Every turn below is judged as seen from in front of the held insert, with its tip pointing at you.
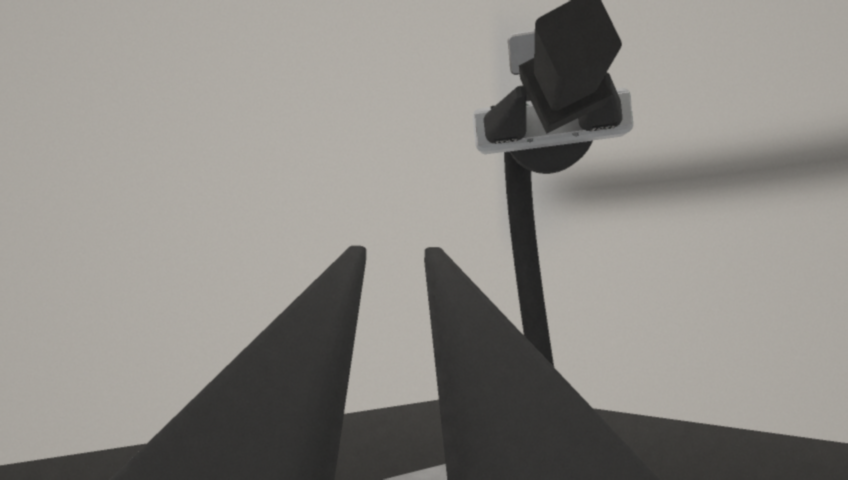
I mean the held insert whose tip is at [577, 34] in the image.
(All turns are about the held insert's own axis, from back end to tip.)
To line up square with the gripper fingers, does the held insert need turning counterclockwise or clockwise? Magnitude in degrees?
clockwise, 19°
